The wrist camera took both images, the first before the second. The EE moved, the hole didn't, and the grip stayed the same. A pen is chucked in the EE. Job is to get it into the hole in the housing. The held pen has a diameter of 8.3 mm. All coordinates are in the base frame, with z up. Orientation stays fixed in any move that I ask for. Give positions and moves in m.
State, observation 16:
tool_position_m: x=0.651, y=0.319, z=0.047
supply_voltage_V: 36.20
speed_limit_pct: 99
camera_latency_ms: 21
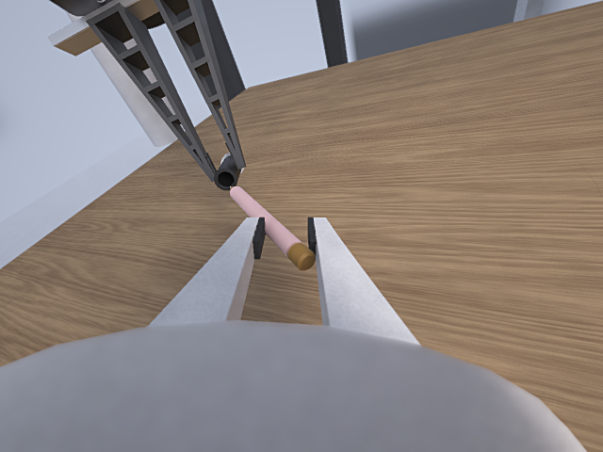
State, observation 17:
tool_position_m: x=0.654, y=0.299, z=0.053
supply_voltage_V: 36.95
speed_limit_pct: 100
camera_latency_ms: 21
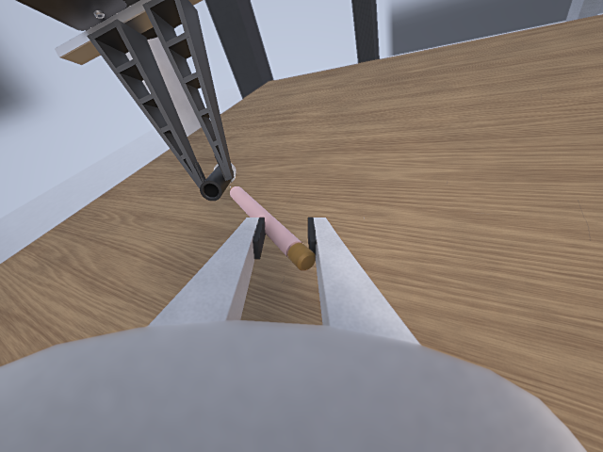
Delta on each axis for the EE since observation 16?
x=0.003, y=-0.020, z=0.006
